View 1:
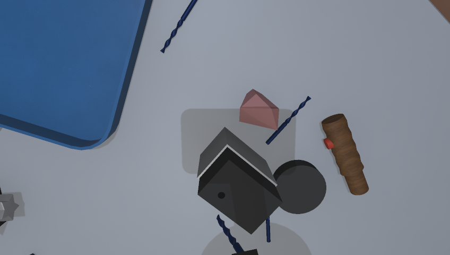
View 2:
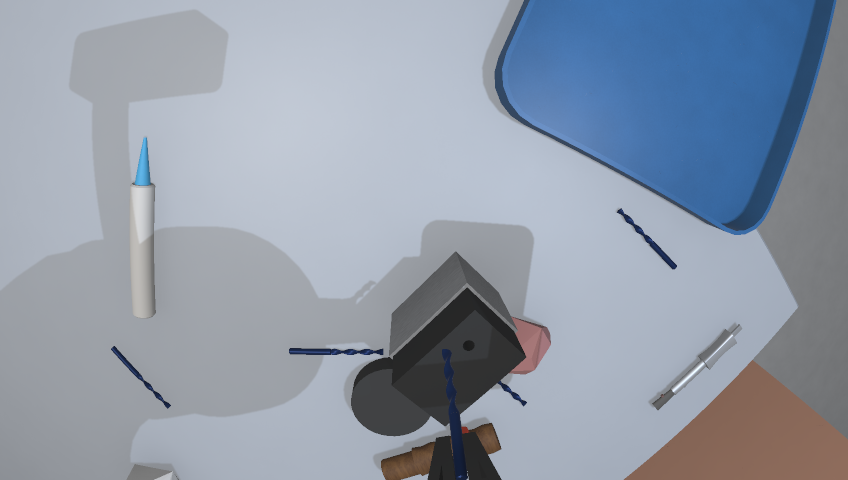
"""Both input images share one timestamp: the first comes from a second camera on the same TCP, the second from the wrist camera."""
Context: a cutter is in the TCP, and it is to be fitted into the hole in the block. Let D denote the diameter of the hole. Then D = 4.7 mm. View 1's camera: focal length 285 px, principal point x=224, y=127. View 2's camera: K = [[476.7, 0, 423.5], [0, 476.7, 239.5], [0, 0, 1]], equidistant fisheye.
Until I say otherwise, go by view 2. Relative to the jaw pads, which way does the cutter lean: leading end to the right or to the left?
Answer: right
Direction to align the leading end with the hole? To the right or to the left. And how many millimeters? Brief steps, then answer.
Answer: Leading end at x=446, y=350, hole at x=468, y=345
Gap along the axis ≈ 9.5 mm
Pushed straight in, it lands at x=444, y=339
Its miss has a component of 22.1 px to the left
Scale that way ≈ 2.6 px/mm
Offset = 22.1 / 2.6 = 8.5 mm
Answer: 8.5 mm right
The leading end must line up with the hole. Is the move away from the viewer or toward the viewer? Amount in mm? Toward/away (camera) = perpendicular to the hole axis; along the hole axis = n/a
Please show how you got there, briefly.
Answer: View 2: leading end at x=446, y=350, hole at x=468, y=345
View 1: leading end at x=218, y=217, hole at x=221, y=195
Let g be the gap along the axis, d the offset away from view 2's camera, and s the offset to the right in view 2
s ≈ -8.5 mm
In view 2 it looks -0.2 mm out along the axis: 0.47 g + 0.88 d + 0.04 s = -0.2
In view 1 it looks 12.8 mm out along the axis: 0.47 g - 0.21 d - 0.86 s = 12.8
Solving: g = 9.5 mm, d = -4.9 mm
Answer: 4.9 mm away
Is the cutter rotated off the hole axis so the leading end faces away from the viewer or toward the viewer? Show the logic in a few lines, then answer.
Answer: If it were straight, the cutter would be seen about 28° from end-on
It's seen about 46° from end-on
Its tail end leans 46 - 28 = 18° away from the viewer, so its leading end points toward the viewer
Answer: toward
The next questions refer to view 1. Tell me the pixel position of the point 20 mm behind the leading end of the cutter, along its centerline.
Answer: x=229, y=235
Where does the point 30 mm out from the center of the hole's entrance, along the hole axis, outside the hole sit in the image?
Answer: x=222, y=222
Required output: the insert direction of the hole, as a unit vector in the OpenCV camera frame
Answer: [-0.03, -0.25, 0.97]
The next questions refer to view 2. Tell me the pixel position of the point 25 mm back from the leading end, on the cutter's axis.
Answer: x=453, y=404
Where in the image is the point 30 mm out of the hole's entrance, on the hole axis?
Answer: x=479, y=386
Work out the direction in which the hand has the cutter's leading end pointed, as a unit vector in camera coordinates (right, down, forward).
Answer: [-0.05, -0.54, 0.84]
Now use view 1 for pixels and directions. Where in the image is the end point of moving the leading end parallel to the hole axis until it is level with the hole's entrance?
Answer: x=217, y=208
